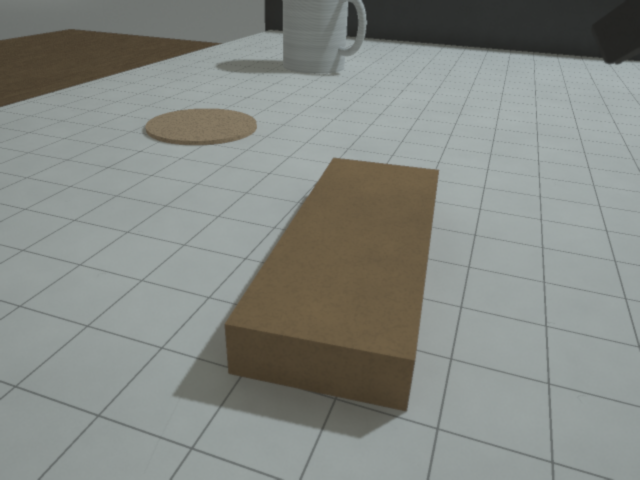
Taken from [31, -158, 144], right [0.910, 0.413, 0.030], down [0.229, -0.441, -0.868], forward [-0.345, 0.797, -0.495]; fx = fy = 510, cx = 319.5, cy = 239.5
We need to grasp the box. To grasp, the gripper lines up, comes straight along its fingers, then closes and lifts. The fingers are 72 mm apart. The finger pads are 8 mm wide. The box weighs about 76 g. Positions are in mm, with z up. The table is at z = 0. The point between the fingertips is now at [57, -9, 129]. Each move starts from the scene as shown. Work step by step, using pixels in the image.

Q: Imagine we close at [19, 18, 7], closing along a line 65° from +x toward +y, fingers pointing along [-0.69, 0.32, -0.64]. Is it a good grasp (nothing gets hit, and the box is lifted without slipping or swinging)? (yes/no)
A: Open fingertips: [401, 372] and [506, 301]
Their height above the table: 7 mm
Way in: a finger hits the box at [413, 367].
Answer: no

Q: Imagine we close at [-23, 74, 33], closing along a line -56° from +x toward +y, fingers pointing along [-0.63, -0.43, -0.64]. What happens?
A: Open fingertips: [384, 176] and [429, 239]
Their height above the table: 33 mm
Way in: clear.
Between the pads: nothing. They close 7 mm to the side of it.
Answer: The fingers miss it, and close on air.
